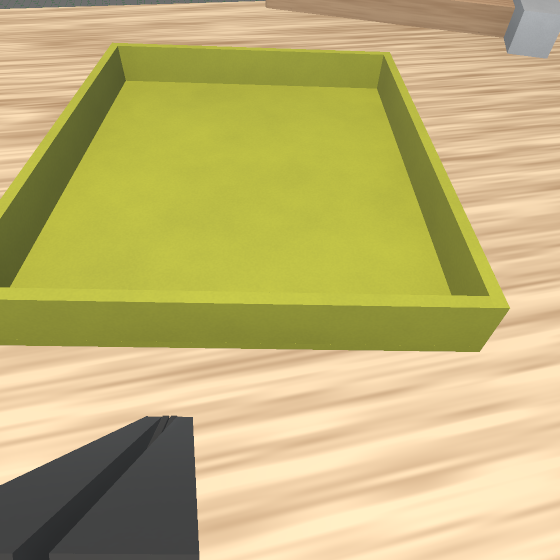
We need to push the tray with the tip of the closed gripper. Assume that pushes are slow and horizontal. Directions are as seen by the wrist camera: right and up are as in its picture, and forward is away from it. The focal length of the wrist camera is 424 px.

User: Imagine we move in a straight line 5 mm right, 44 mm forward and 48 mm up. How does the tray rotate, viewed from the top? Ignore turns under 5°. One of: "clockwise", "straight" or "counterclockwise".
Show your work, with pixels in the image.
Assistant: The push goes from [170, 424] to [219, 229].
In the image, it goes mostly up.
The center of mass is at [244, 164]. Projected to the push's height, it's at [243, 145].
The push's line passes through the center of mass.
Pushing up, through the center of mass, slides it with almost no turn.
Answer: straight

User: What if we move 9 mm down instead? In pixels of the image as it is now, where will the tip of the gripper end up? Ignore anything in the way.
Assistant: [171, 464]

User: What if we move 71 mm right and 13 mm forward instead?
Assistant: [466, 406]

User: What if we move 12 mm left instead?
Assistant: [117, 424]
